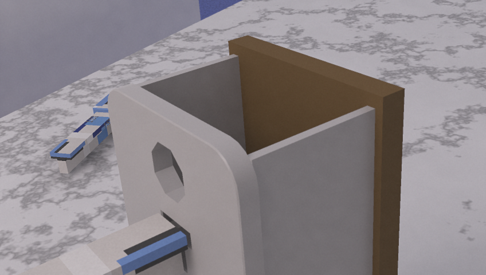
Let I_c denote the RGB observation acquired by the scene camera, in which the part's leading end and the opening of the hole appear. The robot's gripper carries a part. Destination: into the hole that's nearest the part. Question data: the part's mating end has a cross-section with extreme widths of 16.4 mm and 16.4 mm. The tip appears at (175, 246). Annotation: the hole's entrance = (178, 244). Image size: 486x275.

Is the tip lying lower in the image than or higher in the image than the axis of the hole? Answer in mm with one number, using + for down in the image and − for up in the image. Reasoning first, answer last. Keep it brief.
Tip at (175, 246), hole at (178, 244)
Gap along the axis ≈ 1.0 mm
Pushed straight in, it lands at (178, 244)
Its miss has a component of 0.1 px up in the image
Scale that way ≈ 3.27 px/mm
Offset = 0.1 / 3.27 = 0.0 mm
Final answer: 0.0
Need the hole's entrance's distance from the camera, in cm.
20.6 cm
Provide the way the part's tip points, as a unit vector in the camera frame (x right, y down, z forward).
[0.80, -0.32, 0.50]
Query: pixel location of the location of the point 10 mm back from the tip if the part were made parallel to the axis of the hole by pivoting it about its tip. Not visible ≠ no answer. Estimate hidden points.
(146, 259)
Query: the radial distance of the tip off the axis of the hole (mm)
0.0
